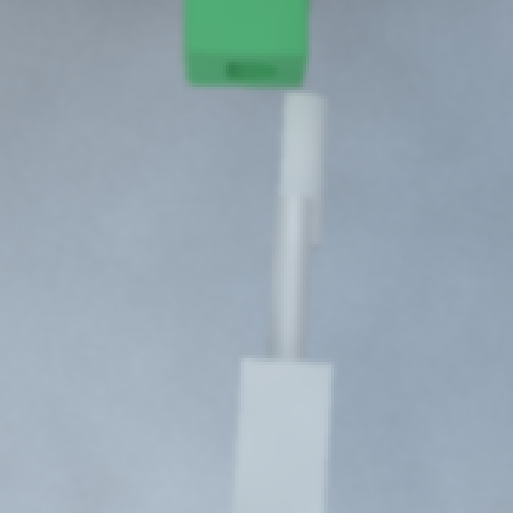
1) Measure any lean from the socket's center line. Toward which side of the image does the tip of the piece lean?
Right

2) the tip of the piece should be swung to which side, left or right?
left

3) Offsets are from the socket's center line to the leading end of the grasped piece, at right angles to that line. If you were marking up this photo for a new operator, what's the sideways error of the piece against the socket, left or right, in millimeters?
Right, 3.8 mm

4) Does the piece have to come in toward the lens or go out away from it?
in
